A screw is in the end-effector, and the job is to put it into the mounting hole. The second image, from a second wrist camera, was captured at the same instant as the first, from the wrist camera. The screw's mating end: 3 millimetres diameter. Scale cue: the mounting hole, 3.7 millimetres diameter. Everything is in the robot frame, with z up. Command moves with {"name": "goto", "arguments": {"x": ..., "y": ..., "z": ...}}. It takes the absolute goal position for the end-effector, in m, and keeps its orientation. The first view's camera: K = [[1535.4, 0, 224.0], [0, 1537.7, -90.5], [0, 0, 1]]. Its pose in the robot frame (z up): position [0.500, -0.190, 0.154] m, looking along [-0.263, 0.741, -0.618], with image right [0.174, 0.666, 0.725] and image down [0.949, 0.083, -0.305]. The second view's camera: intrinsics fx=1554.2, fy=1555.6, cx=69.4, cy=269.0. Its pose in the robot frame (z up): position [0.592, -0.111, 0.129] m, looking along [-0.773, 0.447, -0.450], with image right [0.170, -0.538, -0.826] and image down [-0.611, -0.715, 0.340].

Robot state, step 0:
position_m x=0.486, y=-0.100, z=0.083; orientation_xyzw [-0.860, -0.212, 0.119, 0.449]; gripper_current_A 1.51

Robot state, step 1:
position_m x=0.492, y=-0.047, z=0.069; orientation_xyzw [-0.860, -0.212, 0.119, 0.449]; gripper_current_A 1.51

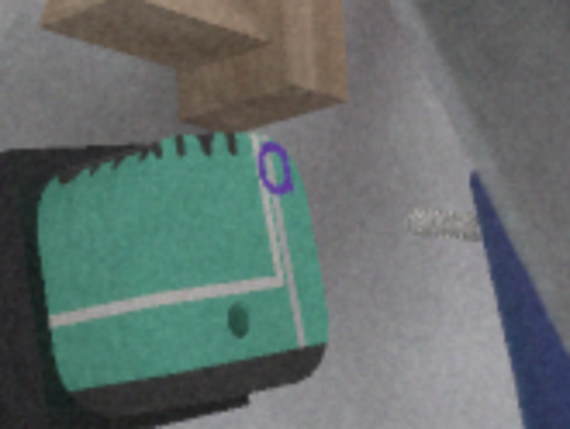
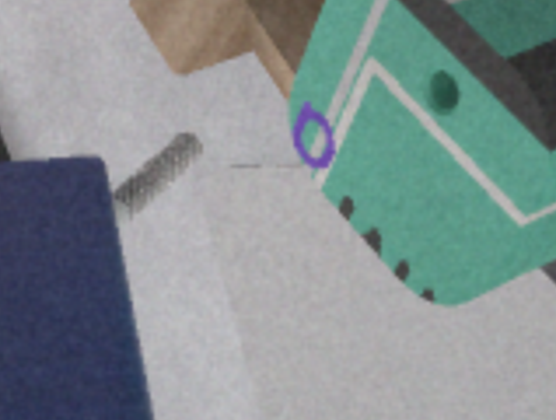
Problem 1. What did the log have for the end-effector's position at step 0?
x=0.486, y=-0.100, z=0.083
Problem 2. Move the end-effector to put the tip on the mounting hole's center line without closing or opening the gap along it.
{"name": "goto", "arguments": {"x": 0.499, "y": -0.056, "z": 0.069}}
